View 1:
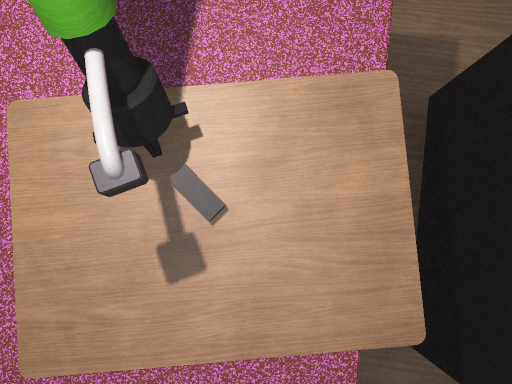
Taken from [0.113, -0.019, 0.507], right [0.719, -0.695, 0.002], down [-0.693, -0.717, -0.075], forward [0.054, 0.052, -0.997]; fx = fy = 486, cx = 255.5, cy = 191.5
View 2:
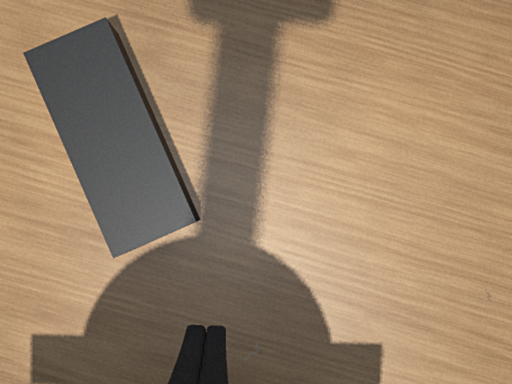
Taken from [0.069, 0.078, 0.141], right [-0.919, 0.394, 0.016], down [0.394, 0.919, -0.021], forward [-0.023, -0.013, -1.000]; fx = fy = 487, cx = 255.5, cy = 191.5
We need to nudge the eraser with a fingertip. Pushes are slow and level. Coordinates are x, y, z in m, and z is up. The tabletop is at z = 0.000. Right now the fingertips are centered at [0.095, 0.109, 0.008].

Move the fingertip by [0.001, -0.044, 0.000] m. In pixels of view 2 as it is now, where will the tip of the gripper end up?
[139, 195]

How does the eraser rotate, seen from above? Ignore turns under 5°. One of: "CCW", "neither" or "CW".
neither

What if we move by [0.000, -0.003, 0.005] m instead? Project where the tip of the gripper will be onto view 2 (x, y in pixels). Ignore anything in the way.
[200, 340]

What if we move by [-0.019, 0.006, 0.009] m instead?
[283, 345]
